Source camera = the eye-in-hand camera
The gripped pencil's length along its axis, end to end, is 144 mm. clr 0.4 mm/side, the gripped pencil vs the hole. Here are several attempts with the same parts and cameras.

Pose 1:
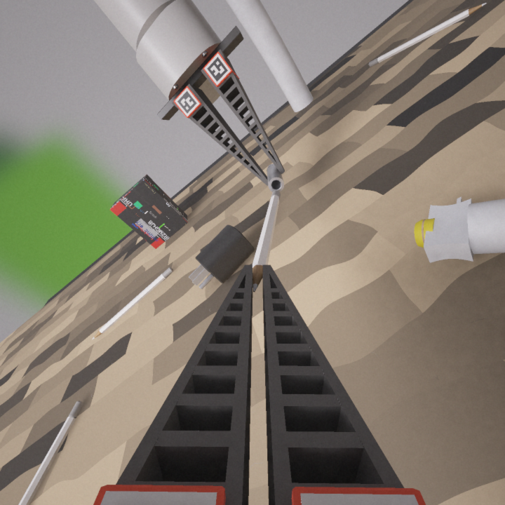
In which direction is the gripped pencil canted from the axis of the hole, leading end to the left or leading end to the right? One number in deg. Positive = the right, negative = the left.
6.5

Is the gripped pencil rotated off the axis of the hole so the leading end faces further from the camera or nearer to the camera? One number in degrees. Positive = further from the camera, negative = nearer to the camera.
4.2

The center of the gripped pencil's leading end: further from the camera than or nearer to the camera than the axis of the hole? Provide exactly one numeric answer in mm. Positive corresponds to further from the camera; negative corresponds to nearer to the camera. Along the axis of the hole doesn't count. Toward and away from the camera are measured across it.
7.9

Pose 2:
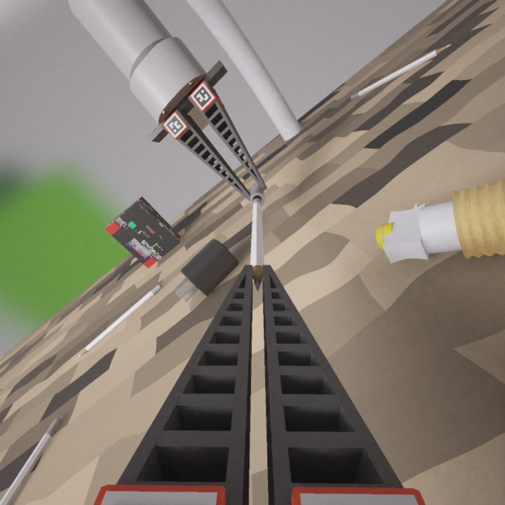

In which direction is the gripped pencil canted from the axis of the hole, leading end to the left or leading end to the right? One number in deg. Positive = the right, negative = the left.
0.0

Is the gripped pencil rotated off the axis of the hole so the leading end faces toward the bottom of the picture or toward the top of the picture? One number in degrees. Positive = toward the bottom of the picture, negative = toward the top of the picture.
0.0

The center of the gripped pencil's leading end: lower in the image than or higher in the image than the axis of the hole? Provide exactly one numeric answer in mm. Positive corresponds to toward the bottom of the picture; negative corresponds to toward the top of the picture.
0.0

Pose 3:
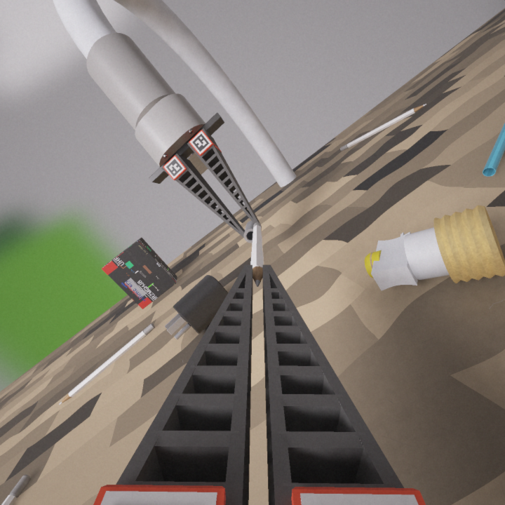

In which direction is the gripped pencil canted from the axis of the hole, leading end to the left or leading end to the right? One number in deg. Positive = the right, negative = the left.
0.0

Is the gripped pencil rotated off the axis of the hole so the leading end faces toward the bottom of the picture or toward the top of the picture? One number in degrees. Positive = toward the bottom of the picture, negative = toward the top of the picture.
0.0

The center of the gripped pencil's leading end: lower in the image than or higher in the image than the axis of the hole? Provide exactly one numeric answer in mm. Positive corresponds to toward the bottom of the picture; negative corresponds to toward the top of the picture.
-9.5

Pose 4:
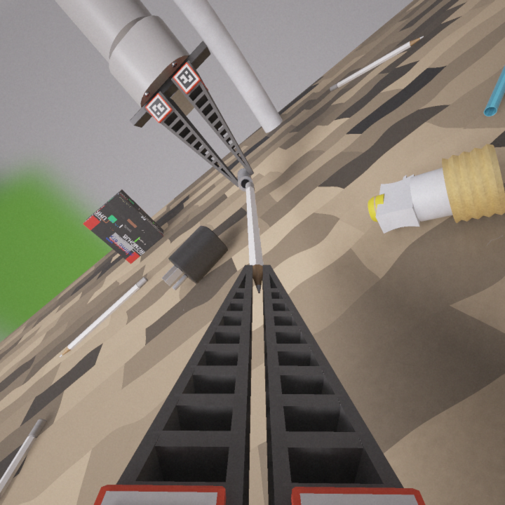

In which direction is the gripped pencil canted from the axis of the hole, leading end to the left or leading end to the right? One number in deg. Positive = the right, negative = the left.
1.5

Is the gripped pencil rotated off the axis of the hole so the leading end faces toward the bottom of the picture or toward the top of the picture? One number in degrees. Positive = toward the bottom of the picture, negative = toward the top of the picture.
-6.3

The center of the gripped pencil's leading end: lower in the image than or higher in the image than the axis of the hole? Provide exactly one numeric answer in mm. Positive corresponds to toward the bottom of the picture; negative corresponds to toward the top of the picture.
-0.8

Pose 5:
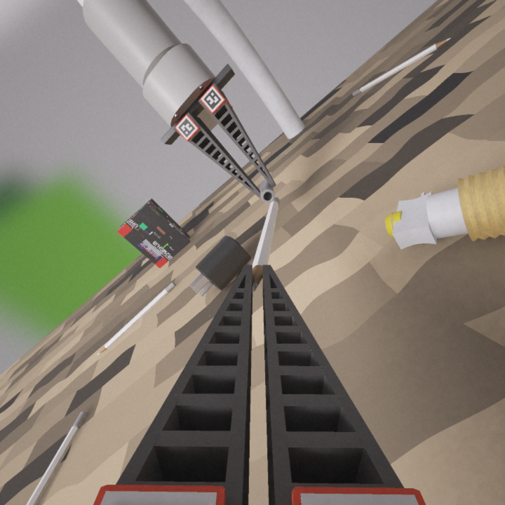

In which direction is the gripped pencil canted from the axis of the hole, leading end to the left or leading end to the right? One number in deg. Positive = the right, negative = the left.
7.1

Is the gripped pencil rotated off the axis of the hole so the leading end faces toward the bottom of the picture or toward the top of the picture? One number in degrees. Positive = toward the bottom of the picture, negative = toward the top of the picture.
-0.6

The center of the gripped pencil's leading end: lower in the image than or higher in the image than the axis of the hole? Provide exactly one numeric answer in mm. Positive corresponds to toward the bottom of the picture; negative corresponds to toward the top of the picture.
-0.7

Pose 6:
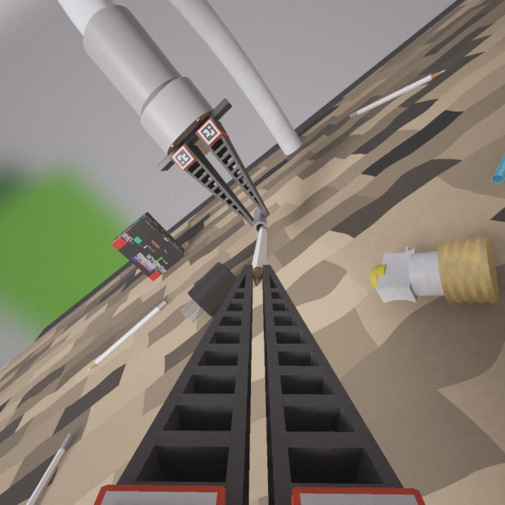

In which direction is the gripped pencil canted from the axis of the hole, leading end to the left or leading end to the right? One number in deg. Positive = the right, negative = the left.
1.9

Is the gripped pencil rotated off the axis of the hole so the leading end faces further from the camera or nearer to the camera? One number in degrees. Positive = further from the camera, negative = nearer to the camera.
11.2

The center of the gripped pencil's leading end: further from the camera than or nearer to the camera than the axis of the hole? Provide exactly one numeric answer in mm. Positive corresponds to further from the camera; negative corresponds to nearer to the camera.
-3.0
